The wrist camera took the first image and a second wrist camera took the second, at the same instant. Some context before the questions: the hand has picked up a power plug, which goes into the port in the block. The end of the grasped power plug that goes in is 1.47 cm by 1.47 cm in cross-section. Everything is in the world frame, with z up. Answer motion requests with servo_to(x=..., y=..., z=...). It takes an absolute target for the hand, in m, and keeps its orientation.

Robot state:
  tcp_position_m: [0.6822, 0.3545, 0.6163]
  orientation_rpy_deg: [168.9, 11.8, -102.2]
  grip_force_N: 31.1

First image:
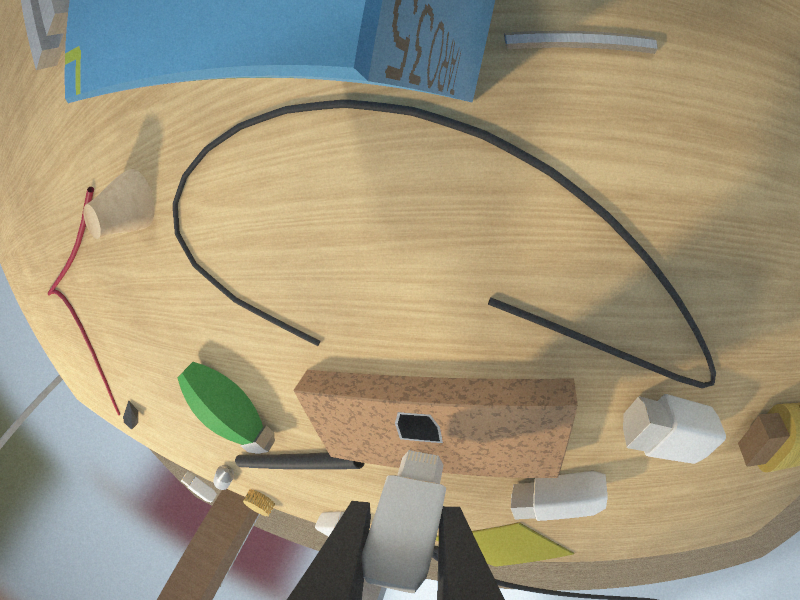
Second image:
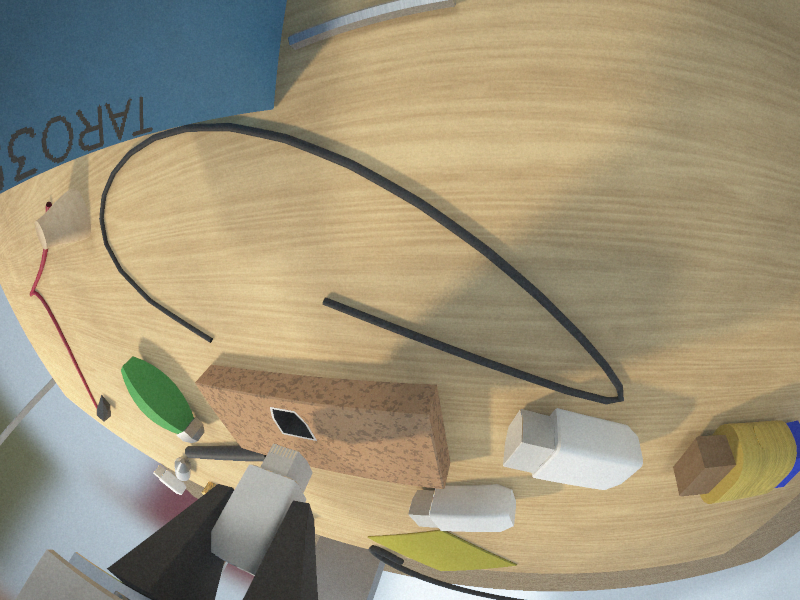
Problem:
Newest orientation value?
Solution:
[168.9, 11.8, -102.2]
